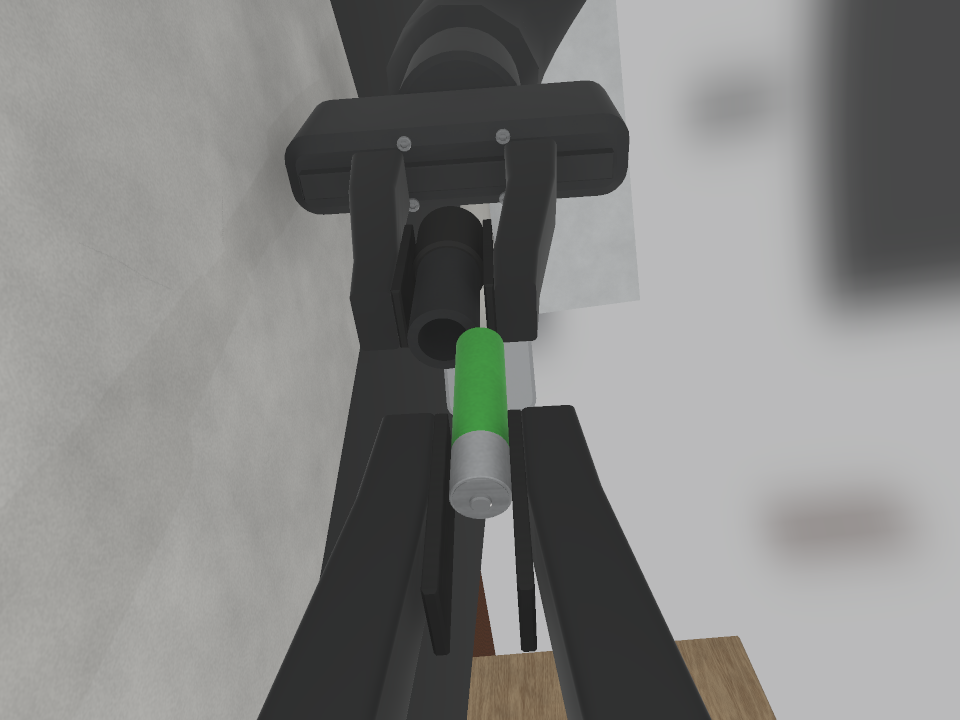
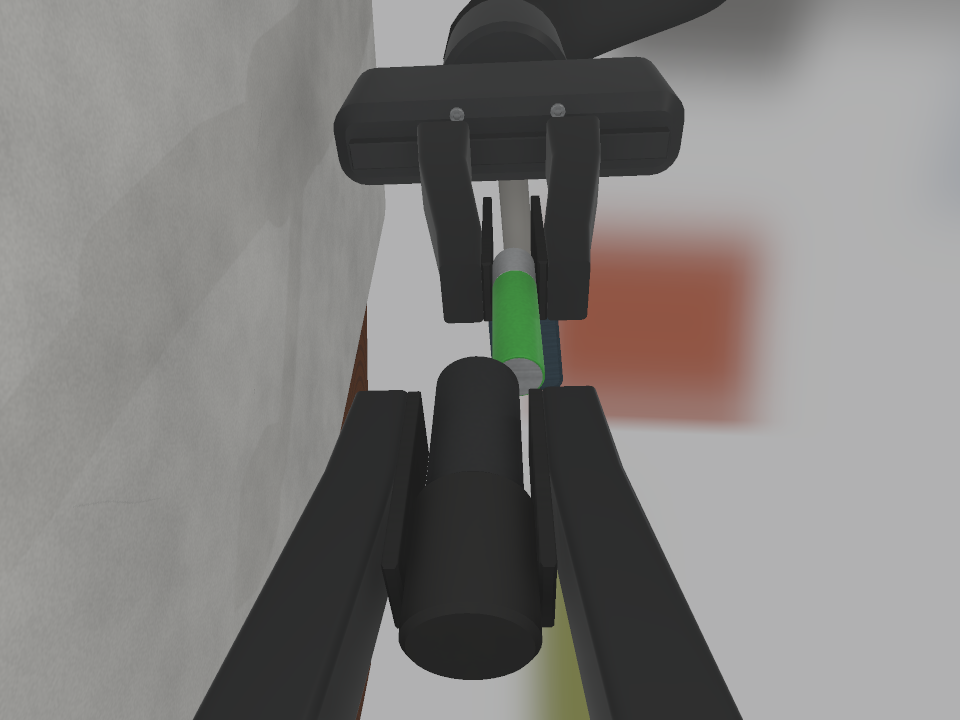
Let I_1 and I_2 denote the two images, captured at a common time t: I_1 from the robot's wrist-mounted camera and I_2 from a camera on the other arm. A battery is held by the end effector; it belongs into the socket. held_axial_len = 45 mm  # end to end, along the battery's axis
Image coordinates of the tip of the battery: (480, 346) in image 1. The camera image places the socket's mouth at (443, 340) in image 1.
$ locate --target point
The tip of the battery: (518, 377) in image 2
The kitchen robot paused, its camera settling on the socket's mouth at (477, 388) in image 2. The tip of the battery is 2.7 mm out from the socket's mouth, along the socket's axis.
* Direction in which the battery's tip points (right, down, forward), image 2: [-0.02, 0.62, -0.79]
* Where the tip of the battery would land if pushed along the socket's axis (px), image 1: (480, 339)
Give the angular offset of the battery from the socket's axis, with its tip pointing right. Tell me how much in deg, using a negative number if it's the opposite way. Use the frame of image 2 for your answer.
0
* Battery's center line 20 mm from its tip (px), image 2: (516, 320)
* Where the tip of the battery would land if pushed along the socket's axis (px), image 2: (519, 386)
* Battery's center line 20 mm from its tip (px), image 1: (480, 405)
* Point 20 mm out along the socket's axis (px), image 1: (439, 397)
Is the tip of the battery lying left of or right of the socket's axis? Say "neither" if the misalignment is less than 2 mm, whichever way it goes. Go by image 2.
Right
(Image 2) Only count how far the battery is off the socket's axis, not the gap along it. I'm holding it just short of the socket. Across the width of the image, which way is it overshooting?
To the right.
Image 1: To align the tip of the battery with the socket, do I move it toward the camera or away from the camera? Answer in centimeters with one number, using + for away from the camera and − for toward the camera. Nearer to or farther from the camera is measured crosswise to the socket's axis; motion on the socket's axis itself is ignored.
0.1
